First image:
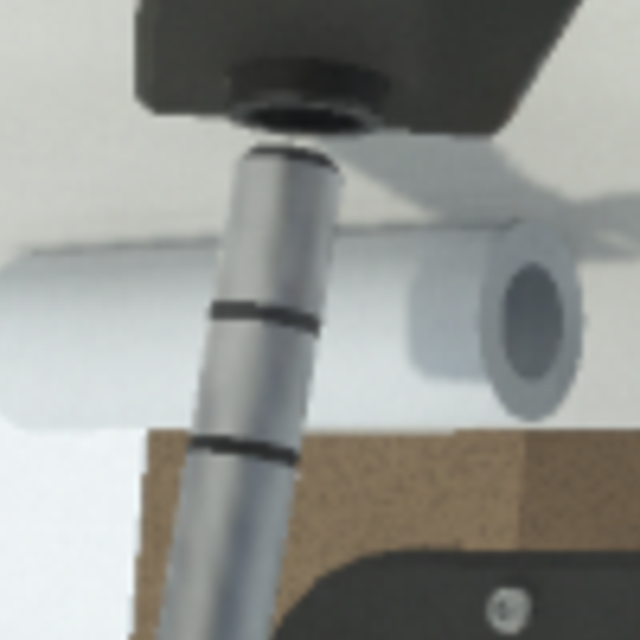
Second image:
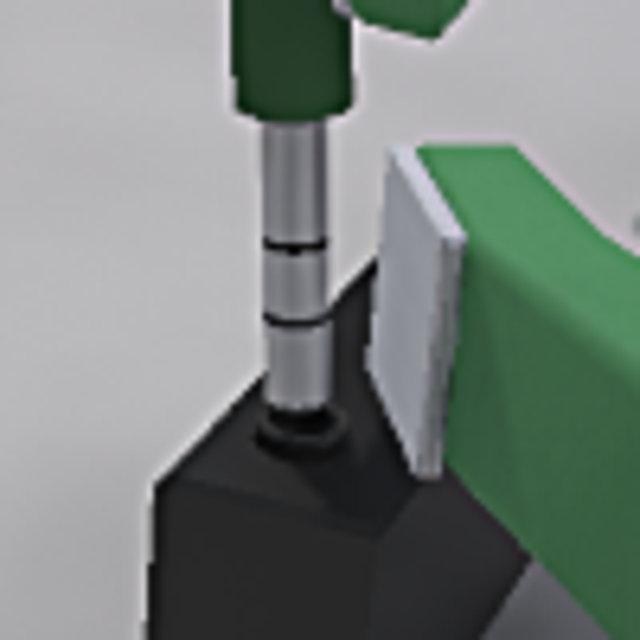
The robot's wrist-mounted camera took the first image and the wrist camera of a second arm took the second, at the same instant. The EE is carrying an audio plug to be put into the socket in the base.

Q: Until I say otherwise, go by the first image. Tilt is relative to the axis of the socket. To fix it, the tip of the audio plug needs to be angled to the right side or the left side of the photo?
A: It needs to be angled to the left side.

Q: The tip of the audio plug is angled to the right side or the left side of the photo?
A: It is angled to the right side.
